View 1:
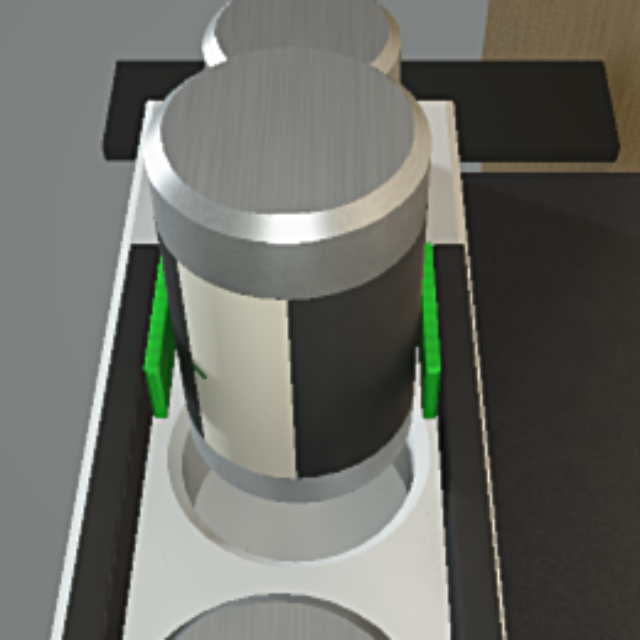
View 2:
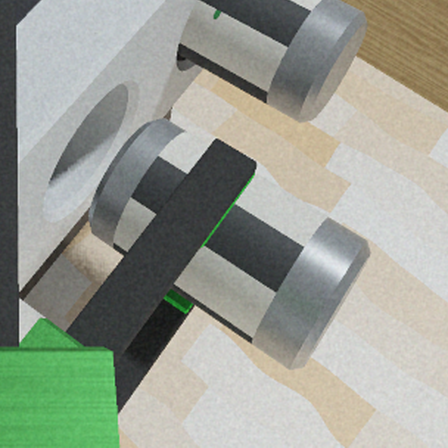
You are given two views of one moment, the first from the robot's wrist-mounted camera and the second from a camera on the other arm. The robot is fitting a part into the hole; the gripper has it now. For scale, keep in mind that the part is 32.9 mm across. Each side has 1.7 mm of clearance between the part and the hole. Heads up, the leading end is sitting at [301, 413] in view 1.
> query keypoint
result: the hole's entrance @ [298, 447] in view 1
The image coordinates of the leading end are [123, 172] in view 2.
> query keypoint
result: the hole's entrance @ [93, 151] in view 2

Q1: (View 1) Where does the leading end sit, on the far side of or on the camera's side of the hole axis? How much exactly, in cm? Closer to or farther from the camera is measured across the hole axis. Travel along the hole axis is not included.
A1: 0.00 cm
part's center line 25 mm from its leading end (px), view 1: [296, 303]
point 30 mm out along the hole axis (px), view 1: [292, 323]
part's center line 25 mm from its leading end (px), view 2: [213, 230]
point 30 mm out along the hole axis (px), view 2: [198, 219]
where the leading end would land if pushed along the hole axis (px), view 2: [93, 152]
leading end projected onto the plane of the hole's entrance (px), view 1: [302, 447]
